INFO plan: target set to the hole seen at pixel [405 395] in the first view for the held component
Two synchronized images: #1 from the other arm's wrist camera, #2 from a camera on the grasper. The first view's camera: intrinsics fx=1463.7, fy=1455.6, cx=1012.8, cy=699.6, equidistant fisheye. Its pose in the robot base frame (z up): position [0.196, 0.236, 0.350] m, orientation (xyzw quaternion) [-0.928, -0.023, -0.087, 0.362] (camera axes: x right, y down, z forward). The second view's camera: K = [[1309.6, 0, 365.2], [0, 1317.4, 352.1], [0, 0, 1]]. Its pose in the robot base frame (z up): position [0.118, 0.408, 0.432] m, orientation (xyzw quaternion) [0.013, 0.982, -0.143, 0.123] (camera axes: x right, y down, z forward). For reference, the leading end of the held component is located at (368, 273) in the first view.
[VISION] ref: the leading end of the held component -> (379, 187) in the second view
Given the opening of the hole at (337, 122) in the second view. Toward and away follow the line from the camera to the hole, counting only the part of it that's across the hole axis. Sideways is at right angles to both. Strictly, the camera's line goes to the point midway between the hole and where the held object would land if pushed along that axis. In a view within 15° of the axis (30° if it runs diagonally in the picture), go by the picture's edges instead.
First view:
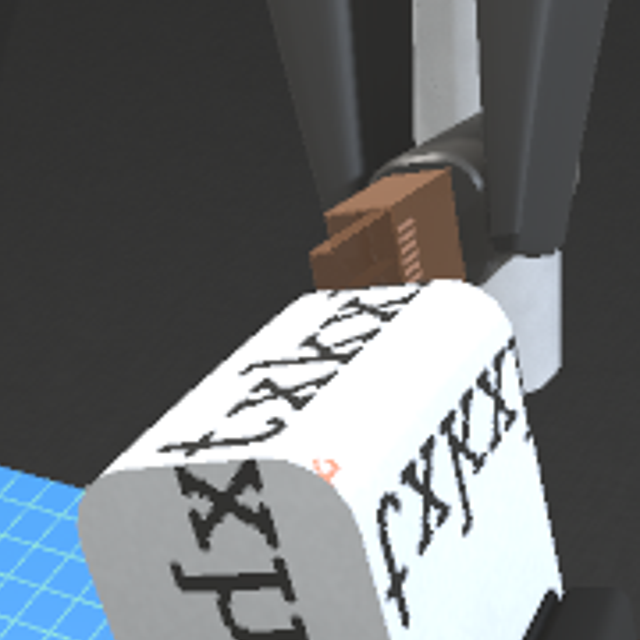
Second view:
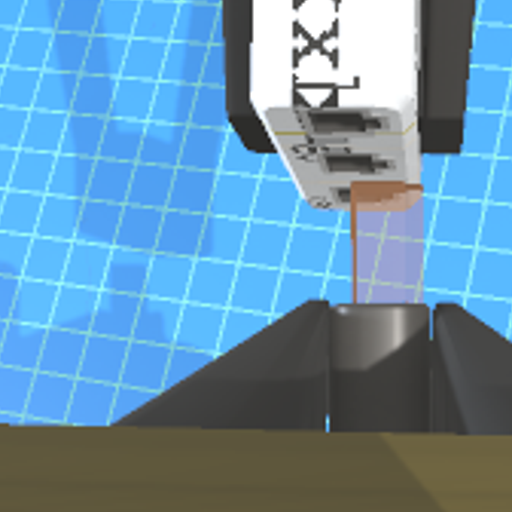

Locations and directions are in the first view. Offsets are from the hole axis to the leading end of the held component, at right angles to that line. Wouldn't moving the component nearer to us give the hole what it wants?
Yes

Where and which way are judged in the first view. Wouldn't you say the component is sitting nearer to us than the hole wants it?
No

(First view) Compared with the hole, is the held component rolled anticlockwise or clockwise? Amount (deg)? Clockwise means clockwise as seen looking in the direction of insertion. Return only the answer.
0 degrees

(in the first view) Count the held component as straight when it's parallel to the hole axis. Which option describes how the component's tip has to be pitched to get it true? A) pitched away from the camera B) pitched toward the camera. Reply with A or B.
A

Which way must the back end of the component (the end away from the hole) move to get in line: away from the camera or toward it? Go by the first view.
Toward it
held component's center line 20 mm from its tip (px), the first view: (444, 217)
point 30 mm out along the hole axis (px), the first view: (516, 273)
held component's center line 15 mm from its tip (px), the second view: (380, 306)
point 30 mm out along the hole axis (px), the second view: (331, 348)
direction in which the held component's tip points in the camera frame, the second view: [0.00, -1.00, 0.03]
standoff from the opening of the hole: 10.2 mm
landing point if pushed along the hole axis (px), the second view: (381, 108)
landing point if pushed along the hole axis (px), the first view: (319, 315)
